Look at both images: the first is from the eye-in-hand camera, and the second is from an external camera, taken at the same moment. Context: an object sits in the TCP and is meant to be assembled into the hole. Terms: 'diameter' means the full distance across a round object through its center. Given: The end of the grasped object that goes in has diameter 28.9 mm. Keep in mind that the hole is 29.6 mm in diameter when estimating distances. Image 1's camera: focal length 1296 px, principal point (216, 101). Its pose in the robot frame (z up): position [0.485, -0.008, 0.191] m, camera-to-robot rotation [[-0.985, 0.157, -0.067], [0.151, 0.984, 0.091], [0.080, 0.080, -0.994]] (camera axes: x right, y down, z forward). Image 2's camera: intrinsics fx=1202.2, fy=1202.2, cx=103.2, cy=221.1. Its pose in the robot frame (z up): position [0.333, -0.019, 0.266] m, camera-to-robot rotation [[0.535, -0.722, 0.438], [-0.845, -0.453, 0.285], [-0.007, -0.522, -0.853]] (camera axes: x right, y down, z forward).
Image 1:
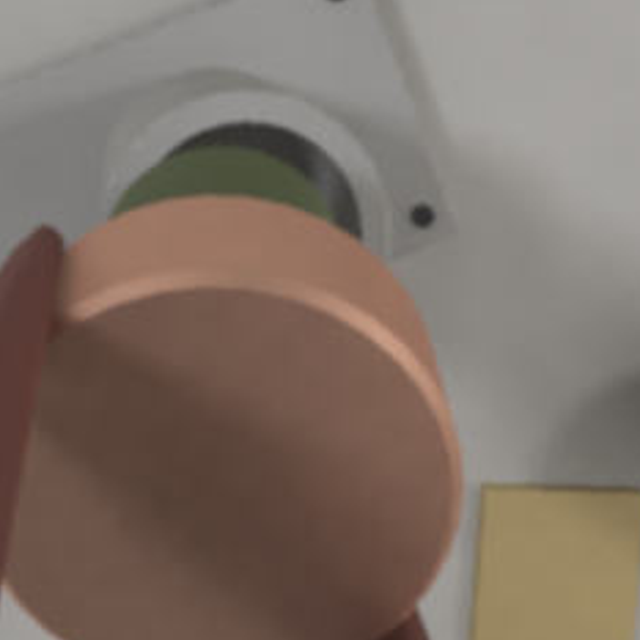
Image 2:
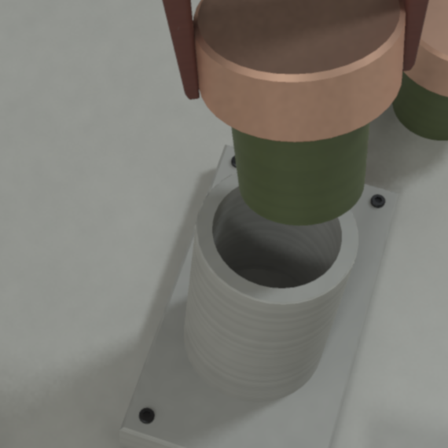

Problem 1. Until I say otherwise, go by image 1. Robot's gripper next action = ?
Swing the object's rear end 5.4 deg to the right and 14.3 deg toward the top of the picture, pivoting on its leading end. Shift the object 4.5 mm to the right and 0.8 mm toward the bottom of the picture. Then push it straight in.
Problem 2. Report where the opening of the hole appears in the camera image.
(246, 237)
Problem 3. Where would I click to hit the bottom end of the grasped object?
(221, 257)
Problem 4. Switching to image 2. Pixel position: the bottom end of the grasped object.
(301, 181)
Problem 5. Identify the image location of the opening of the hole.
(276, 231)
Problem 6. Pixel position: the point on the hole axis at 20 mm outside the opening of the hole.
(287, 183)
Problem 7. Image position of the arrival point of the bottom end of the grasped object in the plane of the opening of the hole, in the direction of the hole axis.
(291, 220)
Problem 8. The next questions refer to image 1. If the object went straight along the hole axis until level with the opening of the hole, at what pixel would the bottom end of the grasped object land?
(211, 231)
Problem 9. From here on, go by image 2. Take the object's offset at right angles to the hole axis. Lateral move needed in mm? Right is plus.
-2.7 mm
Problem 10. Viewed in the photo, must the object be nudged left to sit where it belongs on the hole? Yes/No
Yes
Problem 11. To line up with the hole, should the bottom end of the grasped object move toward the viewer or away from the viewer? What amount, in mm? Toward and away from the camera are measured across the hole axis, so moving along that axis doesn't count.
3.7 mm toward
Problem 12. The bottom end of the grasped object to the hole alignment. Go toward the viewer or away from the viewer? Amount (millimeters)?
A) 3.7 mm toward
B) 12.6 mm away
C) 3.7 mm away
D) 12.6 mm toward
A
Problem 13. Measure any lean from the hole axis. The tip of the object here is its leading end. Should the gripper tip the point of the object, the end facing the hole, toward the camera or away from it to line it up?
Away from it
